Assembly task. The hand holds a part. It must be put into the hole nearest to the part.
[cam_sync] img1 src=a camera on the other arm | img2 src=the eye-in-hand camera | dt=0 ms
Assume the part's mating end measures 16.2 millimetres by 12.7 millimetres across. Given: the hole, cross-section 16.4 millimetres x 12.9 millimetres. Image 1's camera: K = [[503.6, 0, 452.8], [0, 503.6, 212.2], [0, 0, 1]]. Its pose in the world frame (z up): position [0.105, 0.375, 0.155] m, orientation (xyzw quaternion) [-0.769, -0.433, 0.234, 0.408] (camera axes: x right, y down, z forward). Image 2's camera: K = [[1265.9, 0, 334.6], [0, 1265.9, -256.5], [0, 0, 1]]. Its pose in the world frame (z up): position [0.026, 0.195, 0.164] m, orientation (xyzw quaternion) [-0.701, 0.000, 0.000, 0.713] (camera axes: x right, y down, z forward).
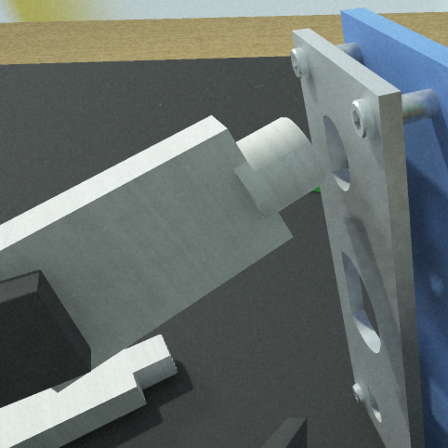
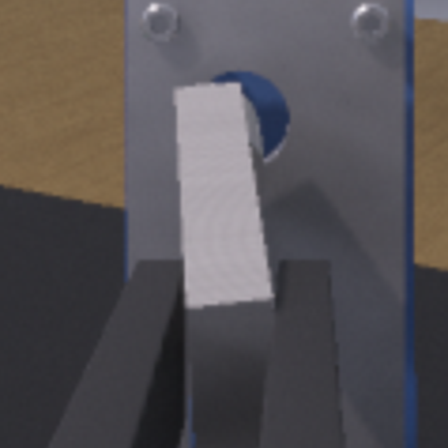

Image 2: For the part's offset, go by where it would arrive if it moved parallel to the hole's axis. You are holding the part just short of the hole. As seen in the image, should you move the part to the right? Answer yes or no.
Yes

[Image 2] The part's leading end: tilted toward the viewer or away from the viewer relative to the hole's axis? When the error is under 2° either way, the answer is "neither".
Toward

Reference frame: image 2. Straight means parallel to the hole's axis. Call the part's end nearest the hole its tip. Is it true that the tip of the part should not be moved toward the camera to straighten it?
Yes

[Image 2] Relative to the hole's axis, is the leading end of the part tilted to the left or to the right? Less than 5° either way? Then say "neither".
Left

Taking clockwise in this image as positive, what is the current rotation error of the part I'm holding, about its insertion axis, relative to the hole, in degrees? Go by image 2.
-2.2°

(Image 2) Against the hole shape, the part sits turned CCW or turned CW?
CCW
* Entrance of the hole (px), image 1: [335, 153]
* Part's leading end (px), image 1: [305, 149]
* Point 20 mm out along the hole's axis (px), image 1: [237, 178]
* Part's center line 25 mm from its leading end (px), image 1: [195, 214]
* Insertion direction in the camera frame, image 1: [0.86, -0.29, 0.43]
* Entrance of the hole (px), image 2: [239, 121]
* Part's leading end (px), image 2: [207, 127]
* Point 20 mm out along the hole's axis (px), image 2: [229, 159]
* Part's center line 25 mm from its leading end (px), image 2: [216, 220]
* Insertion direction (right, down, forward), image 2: [0.00, 0.02, 1.00]
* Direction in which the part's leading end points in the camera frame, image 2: [-0.15, -0.23, 0.96]
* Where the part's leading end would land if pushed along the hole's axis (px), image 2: [210, 119]
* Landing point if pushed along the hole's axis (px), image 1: [327, 144]
